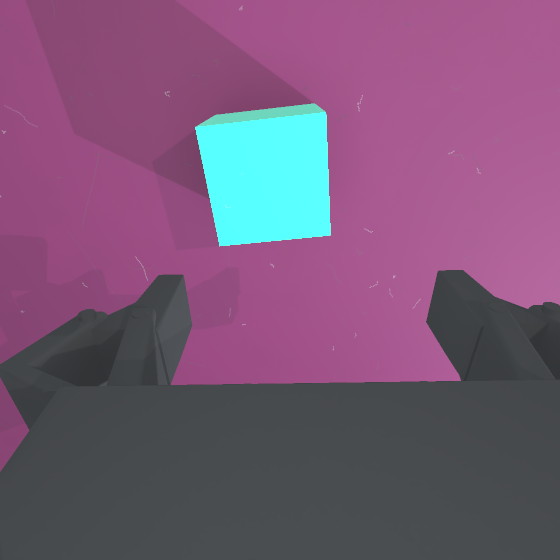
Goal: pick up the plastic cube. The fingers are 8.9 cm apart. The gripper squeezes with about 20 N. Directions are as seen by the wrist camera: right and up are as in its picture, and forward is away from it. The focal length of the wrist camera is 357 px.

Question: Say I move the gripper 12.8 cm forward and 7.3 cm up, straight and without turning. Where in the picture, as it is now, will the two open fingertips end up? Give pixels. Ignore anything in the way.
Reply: (233, 190) and (356, 188)

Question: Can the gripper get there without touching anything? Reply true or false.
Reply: false

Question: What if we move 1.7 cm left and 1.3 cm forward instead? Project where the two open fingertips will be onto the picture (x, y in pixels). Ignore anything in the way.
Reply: (153, 299) and (374, 296)

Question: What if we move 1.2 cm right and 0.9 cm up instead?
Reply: (221, 276) and (465, 272)

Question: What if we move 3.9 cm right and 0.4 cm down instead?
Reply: (295, 311) and (539, 307)

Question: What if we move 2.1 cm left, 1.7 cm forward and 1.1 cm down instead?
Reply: (148, 324) and (362, 321)

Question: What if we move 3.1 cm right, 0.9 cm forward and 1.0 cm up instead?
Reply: (272, 273) and (500, 270)

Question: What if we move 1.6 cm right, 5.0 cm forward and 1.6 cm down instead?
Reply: (244, 327) and (420, 324)

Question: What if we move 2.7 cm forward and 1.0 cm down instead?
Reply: (203, 319) and (405, 316)
